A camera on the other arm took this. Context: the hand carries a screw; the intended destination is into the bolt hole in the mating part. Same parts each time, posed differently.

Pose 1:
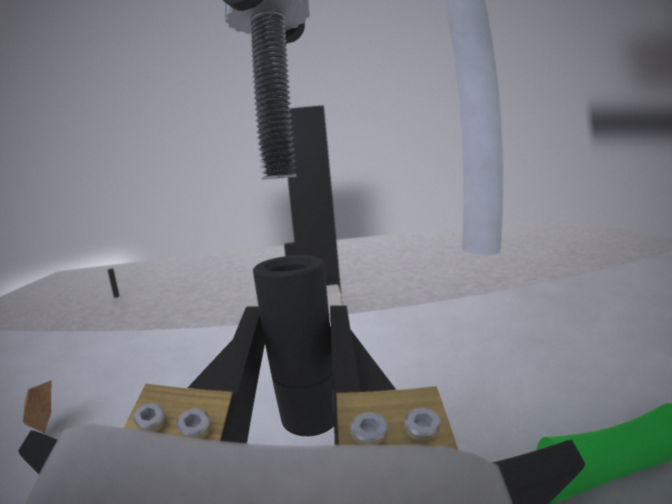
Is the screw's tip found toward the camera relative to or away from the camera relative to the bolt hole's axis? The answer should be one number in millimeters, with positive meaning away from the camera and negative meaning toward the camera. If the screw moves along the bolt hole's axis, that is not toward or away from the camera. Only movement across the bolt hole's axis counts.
0.0

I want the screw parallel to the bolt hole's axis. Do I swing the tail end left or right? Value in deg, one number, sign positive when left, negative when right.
0

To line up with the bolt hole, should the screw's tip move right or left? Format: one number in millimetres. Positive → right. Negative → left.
0.0

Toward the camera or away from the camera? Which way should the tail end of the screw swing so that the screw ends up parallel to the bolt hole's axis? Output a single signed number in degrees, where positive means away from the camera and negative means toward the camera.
0
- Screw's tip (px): (278, 178)
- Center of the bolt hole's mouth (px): (288, 263)
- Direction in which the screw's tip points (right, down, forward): [0.08, 0.97, 0.23]

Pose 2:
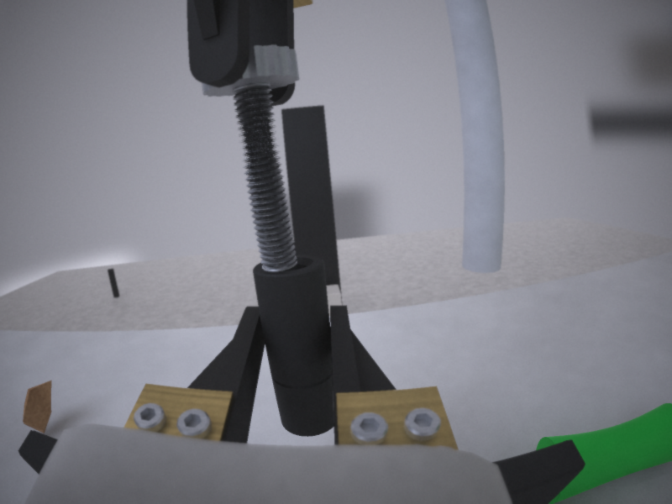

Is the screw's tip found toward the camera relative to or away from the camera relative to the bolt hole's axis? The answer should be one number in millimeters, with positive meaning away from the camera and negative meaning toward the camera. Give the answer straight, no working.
-2.7

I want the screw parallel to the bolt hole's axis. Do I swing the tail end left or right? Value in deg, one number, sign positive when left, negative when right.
-3

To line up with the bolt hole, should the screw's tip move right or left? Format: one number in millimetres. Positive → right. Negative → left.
+1.9

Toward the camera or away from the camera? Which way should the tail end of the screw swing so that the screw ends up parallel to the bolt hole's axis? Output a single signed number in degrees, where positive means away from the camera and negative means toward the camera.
+7
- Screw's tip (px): (279, 265)
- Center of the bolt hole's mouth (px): (288, 263)
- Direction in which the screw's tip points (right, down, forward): [0.12, 0.93, 0.35]

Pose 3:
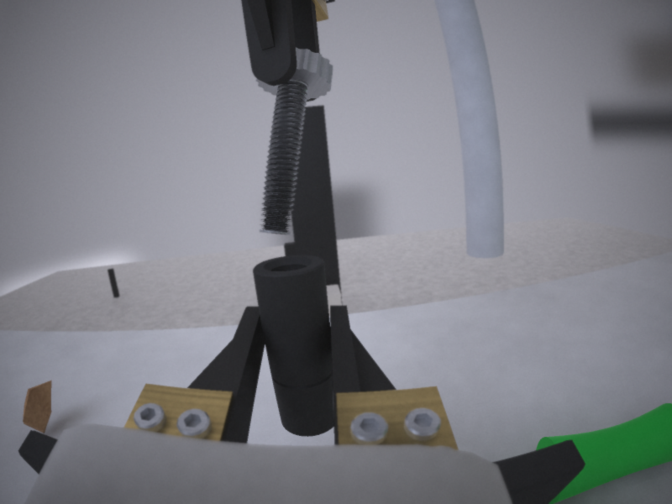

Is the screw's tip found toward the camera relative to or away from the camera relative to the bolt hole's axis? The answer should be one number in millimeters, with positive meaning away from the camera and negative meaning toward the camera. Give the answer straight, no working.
+5.3

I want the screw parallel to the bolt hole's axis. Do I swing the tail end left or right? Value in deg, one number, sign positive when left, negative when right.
+12

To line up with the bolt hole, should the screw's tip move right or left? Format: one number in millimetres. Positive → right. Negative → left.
+2.2

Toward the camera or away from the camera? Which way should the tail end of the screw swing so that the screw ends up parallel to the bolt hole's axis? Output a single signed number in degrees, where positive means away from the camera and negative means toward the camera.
-10
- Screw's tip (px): (274, 233)
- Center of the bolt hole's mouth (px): (288, 263)
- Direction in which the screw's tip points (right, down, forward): [-0.10, 0.99, 0.03]

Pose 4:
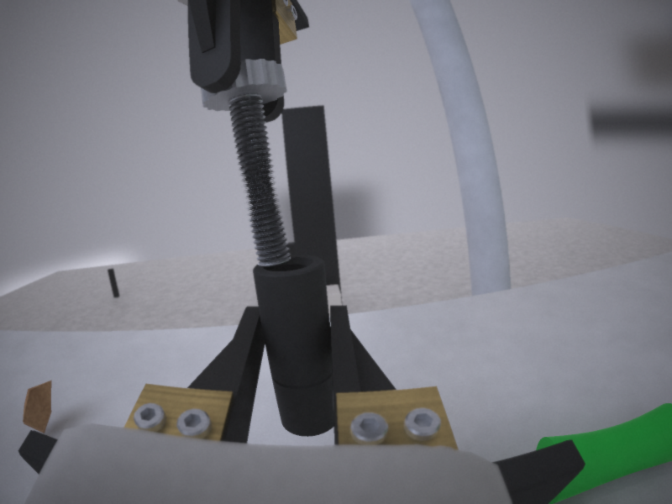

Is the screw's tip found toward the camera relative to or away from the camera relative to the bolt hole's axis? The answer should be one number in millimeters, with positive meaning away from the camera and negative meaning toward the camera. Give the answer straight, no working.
+1.3

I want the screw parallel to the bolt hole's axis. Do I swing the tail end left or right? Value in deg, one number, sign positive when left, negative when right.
-5

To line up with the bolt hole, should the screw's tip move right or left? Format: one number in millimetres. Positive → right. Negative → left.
+3.0

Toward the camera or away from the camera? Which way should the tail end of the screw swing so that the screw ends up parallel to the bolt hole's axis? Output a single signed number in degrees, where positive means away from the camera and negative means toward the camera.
-2
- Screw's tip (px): (274, 262)
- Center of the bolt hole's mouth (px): (288, 263)
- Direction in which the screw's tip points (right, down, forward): [0.17, 0.96, 0.21]

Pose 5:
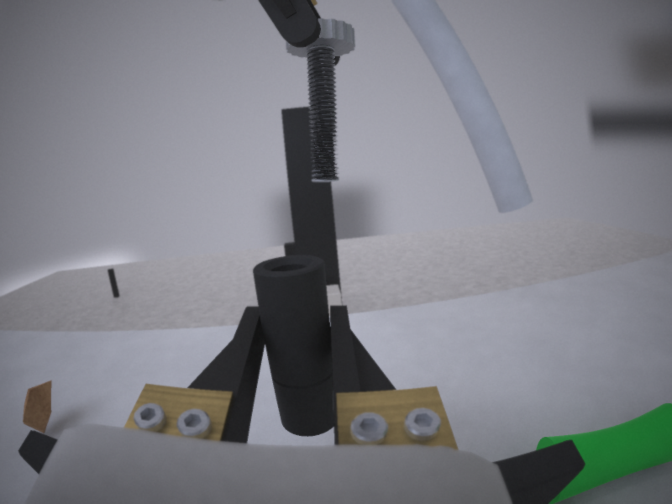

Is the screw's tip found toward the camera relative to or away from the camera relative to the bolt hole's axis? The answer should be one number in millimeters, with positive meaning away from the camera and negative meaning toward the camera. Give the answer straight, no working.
+20.5

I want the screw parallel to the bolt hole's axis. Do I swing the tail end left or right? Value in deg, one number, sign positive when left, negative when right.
+2

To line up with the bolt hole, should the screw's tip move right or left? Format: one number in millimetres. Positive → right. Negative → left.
-11.3

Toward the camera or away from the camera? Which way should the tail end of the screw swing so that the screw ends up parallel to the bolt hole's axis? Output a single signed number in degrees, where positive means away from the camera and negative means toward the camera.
+3
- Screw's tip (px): (325, 180)
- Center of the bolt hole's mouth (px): (288, 263)
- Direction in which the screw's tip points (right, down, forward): [0.04, 0.96, 0.28]
